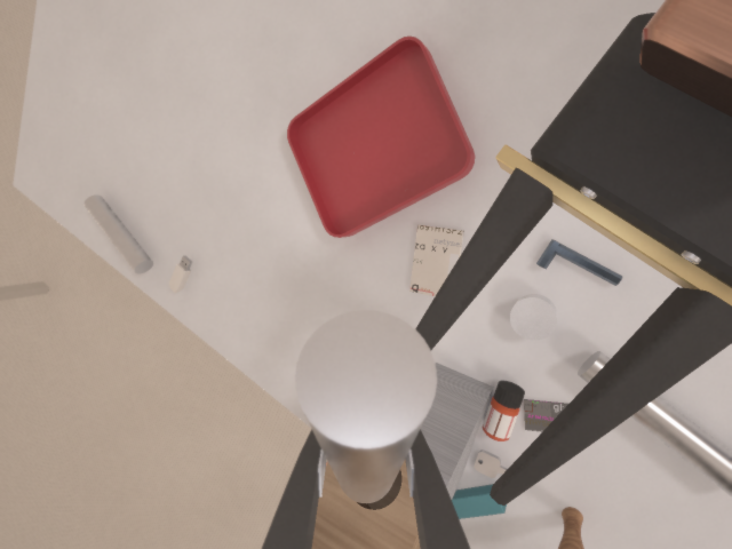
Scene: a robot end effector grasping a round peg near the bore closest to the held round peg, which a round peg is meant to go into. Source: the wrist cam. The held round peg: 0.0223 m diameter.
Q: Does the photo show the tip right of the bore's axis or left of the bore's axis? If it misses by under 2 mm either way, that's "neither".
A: neither

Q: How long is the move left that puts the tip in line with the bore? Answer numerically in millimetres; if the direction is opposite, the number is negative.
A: 0

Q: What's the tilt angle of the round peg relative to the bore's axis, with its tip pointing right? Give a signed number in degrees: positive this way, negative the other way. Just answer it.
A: -10.1

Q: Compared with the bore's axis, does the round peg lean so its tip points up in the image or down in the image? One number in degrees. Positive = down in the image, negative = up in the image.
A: -0.8

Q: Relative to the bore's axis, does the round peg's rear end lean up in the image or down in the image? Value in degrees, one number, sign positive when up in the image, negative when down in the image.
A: -0.8

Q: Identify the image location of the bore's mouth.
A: (374, 477)

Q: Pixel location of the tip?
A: (365, 470)

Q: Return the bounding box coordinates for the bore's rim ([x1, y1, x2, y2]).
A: [347, 448, 401, 509]

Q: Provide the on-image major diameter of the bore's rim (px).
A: 62

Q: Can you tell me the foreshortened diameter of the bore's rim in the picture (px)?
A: 55

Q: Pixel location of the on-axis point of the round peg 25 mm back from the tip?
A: (365, 460)

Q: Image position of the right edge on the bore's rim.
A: (401, 477)

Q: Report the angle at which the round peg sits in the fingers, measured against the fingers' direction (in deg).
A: 46.7

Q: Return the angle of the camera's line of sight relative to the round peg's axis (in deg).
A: 7.1

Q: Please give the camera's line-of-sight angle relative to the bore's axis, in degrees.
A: 11.5

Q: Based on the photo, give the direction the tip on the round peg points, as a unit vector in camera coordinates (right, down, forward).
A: [0.00, 0.54, 0.84]

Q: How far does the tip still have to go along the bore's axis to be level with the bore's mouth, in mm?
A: Unclear from nearly end-on: probably 6 to 27 mm. A side view would settle it.

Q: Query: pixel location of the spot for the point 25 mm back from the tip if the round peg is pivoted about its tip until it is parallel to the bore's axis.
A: (353, 459)

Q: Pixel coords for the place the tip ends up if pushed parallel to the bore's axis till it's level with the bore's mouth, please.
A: (374, 477)
